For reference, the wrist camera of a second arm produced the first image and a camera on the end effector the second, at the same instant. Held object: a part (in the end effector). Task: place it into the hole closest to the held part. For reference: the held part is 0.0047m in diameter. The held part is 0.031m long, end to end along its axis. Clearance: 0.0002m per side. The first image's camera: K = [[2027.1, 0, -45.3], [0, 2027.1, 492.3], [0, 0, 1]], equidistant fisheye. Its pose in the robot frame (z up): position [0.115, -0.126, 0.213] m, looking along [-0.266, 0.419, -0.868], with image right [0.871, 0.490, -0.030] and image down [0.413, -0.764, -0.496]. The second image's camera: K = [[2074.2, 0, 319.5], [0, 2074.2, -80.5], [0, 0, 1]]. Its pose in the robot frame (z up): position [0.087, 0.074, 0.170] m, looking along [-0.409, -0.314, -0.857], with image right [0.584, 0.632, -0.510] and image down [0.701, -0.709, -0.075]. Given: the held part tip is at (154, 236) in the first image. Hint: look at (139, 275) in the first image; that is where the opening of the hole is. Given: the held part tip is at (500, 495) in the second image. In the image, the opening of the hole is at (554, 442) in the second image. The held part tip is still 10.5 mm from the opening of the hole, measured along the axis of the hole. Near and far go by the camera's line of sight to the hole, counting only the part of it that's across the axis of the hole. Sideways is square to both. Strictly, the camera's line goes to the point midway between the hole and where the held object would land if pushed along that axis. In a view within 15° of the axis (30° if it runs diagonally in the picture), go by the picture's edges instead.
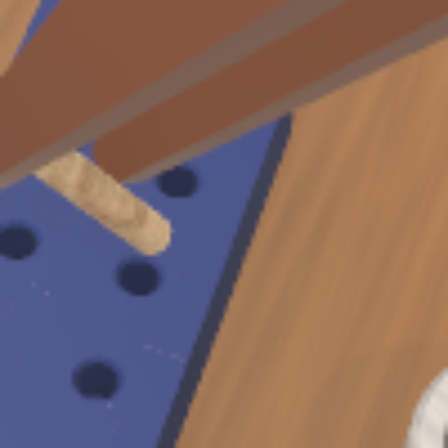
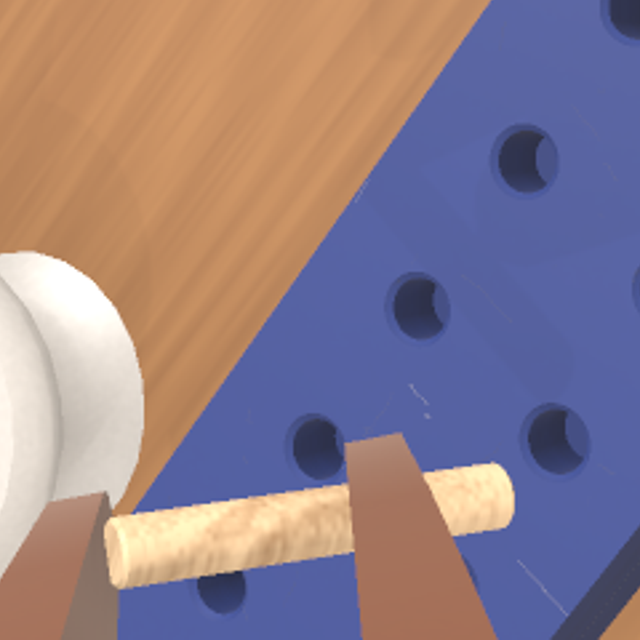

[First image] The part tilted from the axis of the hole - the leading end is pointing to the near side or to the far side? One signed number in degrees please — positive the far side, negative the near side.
17.5
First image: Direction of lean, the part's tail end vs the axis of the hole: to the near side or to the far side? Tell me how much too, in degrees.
near side, 17.5°
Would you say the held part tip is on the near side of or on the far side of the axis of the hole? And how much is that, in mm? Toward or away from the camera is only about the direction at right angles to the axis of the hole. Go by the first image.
near side, 1.9 mm
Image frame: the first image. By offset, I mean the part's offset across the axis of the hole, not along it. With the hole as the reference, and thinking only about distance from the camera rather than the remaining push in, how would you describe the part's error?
Closer to the camera than the target
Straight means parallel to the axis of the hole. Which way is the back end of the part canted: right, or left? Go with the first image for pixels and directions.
It's canted left.
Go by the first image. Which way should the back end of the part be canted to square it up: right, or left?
It should be canted right.
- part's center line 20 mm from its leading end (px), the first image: (70, 173)
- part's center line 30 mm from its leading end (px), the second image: (121, 552)
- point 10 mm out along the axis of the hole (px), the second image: (499, 461)
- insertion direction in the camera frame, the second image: [0.51, 0.08, 0.86]
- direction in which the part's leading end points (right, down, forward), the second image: [0.89, 0.00, 0.45]
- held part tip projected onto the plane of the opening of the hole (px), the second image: (559, 473)
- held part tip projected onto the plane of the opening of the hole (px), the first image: (149, 289)
